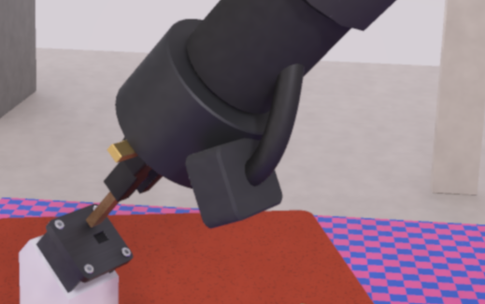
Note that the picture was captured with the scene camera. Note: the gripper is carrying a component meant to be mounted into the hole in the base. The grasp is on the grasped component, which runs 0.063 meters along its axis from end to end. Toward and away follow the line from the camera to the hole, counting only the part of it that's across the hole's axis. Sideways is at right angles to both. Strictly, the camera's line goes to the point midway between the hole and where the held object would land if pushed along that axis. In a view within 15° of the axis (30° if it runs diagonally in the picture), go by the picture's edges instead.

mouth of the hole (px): (101, 237)
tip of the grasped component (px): (93, 221)
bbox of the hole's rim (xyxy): [93, 230, 109, 243]
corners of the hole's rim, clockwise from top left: (93, 235), (103, 230), (109, 239), (99, 243)
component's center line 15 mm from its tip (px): (104, 209)
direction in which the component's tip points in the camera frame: [-0.54, 0.61, 0.58]
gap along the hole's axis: 2.9 mm
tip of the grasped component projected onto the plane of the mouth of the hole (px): (91, 224)

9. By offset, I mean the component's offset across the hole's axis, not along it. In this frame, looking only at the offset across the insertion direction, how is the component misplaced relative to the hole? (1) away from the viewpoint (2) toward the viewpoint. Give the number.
1

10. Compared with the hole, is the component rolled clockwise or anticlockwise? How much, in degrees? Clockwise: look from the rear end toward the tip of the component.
0°

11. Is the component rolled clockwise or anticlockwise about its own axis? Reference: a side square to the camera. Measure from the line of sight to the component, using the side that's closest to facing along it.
clockwise

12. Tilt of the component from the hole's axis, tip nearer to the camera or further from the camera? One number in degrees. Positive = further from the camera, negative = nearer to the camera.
3

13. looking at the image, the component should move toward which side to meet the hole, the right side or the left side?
the right side

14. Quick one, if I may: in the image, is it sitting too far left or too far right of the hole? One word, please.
left
